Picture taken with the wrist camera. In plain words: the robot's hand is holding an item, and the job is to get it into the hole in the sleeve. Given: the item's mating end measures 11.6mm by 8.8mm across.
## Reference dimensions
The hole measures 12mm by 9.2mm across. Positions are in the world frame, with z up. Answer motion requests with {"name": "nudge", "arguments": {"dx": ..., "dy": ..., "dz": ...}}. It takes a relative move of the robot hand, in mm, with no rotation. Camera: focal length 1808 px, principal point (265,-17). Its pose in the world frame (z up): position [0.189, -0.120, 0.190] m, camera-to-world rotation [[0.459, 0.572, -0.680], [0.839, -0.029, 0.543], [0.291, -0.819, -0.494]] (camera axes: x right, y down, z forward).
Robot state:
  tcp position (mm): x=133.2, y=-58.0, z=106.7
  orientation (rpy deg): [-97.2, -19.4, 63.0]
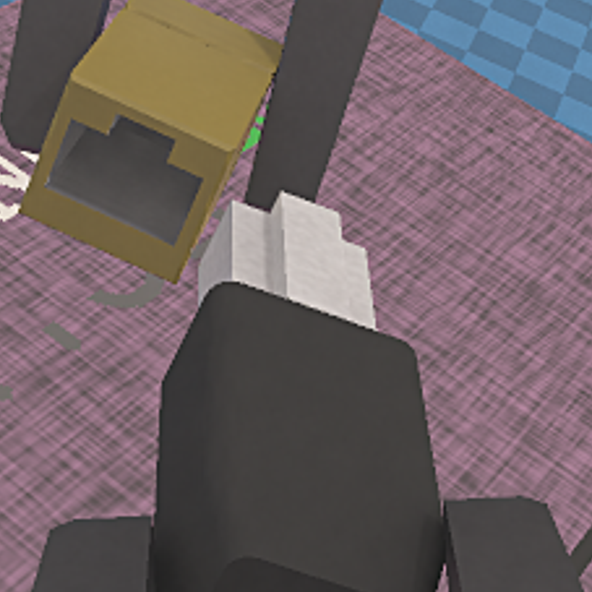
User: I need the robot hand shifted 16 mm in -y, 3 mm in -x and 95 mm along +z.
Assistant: {"name": "nudge", "arguments": {"dx": -3.0, "dy": -16.0, "dz": 95.0}}
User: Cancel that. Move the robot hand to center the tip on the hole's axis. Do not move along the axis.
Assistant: {"name": "nudge", "arguments": {"dx": -9.7, "dy": -10.7, "dz": -1.8}}
